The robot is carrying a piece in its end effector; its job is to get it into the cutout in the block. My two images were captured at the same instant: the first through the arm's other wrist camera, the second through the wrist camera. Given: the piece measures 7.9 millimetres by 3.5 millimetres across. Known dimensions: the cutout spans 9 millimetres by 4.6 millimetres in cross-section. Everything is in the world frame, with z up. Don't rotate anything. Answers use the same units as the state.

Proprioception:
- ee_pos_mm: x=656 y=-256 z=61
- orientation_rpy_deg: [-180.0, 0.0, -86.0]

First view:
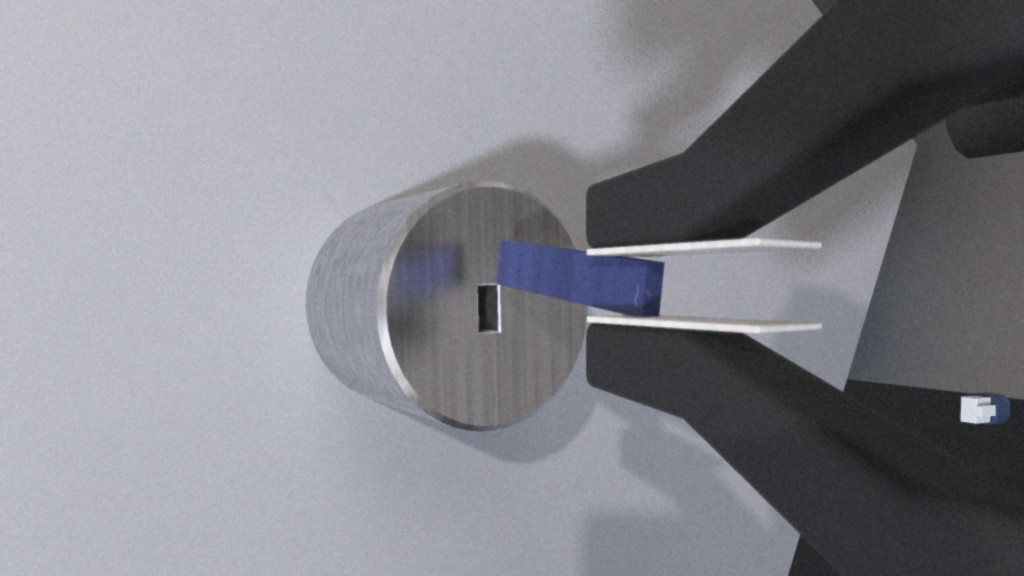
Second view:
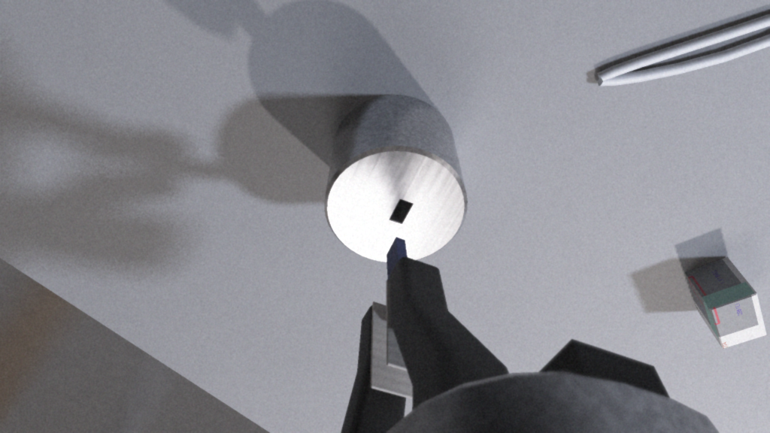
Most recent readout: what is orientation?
[-180.0, 0.0, -86.0]

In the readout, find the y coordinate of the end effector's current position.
-256

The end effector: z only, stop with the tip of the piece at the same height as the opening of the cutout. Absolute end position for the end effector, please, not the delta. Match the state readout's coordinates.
x=656 y=-256 z=52
